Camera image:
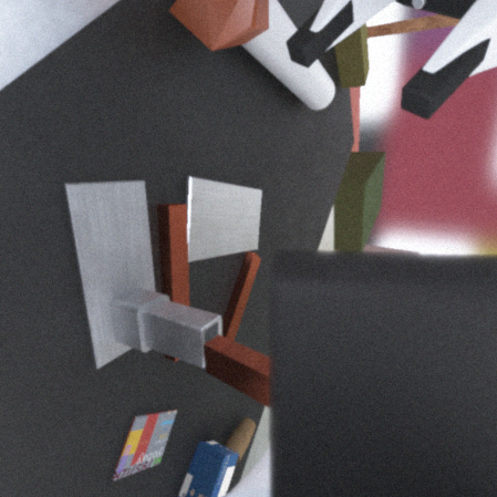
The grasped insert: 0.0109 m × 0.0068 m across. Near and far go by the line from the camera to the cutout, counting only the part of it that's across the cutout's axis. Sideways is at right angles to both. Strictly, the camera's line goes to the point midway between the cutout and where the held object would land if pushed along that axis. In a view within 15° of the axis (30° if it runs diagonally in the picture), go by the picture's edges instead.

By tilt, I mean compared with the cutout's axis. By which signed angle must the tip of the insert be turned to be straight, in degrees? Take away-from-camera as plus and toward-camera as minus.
-6.4°

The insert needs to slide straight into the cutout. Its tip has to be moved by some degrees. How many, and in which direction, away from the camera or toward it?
6.4 degrees, toward the camera.

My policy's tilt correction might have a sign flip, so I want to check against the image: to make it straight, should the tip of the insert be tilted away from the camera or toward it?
The tip should be tilted toward the camera.

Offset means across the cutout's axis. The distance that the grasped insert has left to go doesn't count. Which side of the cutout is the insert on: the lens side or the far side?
the lens side

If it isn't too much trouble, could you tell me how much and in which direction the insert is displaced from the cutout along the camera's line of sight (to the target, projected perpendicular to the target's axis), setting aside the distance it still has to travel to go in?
3 mm toward the camera

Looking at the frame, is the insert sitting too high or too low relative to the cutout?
Too low

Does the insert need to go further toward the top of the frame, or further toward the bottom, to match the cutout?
Further toward the top

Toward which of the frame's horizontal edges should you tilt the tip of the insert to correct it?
Toward the bottom edge
